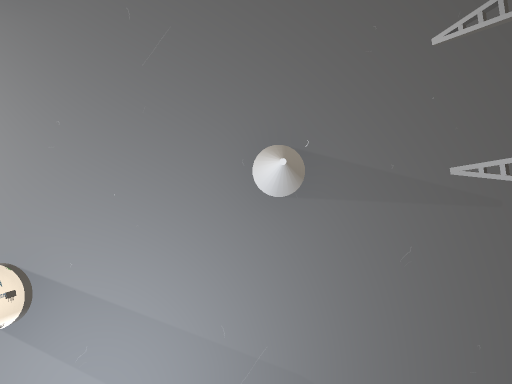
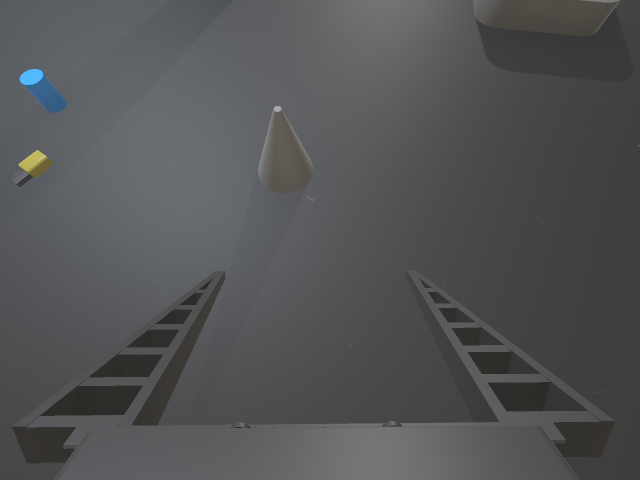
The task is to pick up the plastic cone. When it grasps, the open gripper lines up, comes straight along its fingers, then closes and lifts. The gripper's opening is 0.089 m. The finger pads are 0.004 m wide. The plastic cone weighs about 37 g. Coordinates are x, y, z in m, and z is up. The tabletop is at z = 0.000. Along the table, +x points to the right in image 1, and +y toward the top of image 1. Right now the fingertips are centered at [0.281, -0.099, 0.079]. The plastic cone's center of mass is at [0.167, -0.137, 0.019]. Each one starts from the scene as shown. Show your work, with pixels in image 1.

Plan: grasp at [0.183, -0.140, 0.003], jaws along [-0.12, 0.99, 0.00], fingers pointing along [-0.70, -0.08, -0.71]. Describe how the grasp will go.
Open fingertips: [290, 122] and [303, 224]
Their height above the table: 0.003 m
Way in: clear.
The fingers overlap it by 0.009 m from their tips.
They meet a corner or a slope.
That's too steep for friction to hold.
Answer: It slips out as the fingers close.

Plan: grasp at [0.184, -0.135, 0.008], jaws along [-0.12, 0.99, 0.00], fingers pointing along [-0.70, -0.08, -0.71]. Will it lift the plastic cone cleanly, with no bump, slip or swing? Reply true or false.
Open fingertips: [291, 116] and [304, 219]
Their height above the table: 0.008 m
Way in: clear.
The fingers overlap it by 0.006 m from their tips.
They only catch its edge, so the first finger pushes it aside.
Answer: false

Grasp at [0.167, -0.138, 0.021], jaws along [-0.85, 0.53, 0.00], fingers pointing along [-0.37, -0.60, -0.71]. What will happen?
Open fingertips: [233, 141] and [325, 197]
Their height above the table: 0.021 m
Way in: clear.
The fingers overlap it by 0.020 m from their tips.
Width at the pads: 0.033 m
Once gripped, the pads press on it about 15° from head-on.
Weight: about 37 g
Center of mass: [279, 168]
The pads can hold that.
Answer: It's held firmly, and lifts cleanly.
